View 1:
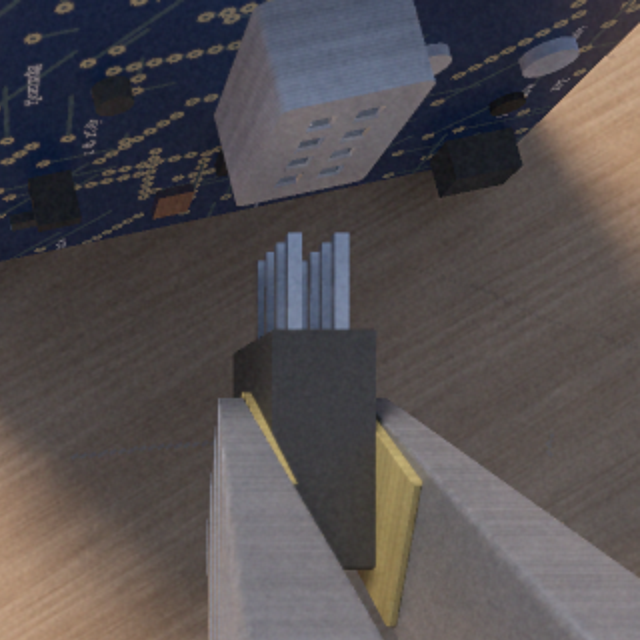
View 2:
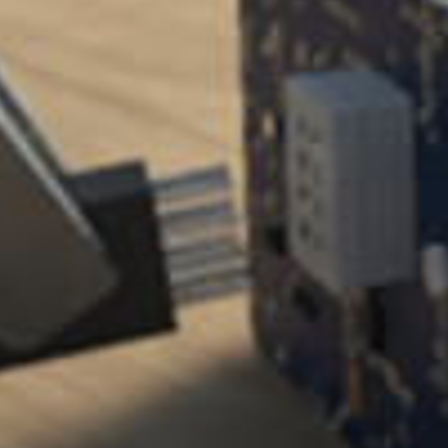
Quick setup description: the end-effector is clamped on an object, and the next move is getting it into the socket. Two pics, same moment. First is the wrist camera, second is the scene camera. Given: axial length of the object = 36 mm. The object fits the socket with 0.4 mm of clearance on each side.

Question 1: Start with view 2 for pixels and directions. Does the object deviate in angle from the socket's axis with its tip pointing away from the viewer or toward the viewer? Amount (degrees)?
14° toward
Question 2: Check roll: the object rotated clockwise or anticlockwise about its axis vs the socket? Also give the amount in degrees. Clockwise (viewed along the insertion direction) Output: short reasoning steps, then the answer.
Across its tip, its midline runs from (230, 171) to (248, 282)
Matched to the socket, that would run from (230, 171) to (248, 282)
So it's rolled about 0°
So: 0°
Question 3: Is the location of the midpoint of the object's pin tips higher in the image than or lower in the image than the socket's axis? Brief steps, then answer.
Tip at (239, 227), socket at (310, 185)
Gap along the axis ≈ 8.9 mm
Pushed straight in, it lands at (300, 215)
Its miss has a component of 28.1 px toward the bottom of the picture
Scale that way ≈ 7.32 px/mm
Offset = 28.1 / 7.32 = 3.8 mm
So: Lower
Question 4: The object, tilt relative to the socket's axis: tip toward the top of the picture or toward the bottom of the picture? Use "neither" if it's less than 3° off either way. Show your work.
Tip at (239, 227)
10 mm back along its center line: (166, 243)
If it were straight, that would be at (169, 240)
The difference has a component of 1.9 px toward the bottom of the picture
At about 7.45 px/mm, that's 1.9 / 7.45 = 0.3 mm
Its back end leans asin(0.3 / 10) = 2° that way, so its tip points toward the top of the picture
So: neither
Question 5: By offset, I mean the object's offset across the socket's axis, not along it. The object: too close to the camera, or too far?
Too far
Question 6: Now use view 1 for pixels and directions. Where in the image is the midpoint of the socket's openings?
(326, 149)
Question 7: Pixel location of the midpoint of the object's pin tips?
(299, 249)
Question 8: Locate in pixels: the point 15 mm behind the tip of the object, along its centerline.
(299, 378)
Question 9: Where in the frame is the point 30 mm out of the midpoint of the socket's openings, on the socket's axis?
(393, 407)
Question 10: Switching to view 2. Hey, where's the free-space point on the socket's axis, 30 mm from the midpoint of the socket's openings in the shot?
(95, 225)
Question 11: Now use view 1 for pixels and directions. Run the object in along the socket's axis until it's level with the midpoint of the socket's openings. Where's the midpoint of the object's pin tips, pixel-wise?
(281, 177)
